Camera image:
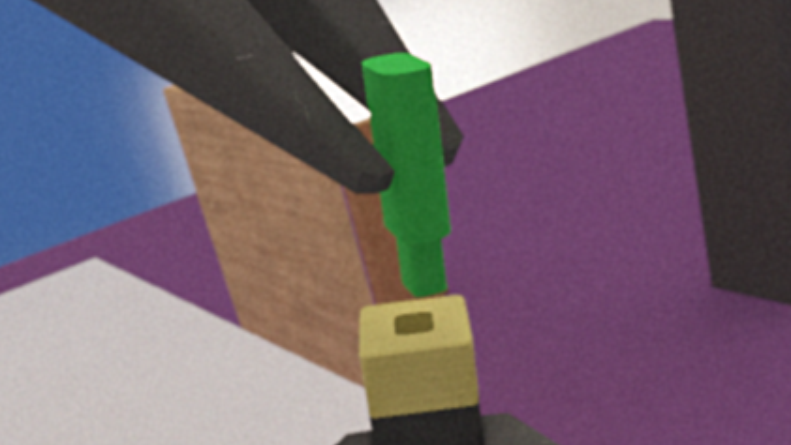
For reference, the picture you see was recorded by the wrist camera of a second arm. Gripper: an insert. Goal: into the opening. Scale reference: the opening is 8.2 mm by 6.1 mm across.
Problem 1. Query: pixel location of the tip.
[424, 286]

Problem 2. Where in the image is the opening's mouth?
[413, 323]

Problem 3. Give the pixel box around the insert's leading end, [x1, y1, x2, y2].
[400, 274, 449, 299]

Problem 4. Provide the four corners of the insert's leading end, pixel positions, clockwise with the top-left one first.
[400, 282], [431, 274], [449, 291], [416, 299]

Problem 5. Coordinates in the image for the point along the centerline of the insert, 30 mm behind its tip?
[399, 84]

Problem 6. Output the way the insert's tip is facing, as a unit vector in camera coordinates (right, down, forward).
[0.10, 0.90, 0.42]

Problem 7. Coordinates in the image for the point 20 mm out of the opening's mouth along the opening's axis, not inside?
[397, 198]

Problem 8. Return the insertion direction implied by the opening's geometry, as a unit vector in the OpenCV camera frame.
[0.11, 0.92, 0.38]

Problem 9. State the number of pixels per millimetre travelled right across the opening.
6.6

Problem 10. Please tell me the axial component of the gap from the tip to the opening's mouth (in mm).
7.5 mm

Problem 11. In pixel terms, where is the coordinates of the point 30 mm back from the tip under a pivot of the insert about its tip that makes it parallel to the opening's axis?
[398, 82]

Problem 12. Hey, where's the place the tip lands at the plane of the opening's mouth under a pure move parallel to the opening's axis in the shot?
[430, 333]

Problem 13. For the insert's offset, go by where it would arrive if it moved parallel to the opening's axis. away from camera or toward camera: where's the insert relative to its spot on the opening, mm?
toward camera, 4.6 mm

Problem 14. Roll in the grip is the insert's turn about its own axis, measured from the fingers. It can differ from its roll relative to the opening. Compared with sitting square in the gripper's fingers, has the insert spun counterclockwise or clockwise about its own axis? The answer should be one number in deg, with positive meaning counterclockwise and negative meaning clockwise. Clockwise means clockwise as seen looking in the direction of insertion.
-25

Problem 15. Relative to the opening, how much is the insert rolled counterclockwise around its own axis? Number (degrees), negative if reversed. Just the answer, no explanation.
+18

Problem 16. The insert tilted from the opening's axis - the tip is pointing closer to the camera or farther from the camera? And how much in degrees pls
Farther, 2°

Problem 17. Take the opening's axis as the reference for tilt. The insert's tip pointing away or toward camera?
away

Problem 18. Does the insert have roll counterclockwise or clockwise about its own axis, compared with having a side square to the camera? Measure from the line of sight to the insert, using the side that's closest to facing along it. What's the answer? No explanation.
Counterclockwise

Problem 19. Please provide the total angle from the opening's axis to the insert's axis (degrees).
3°
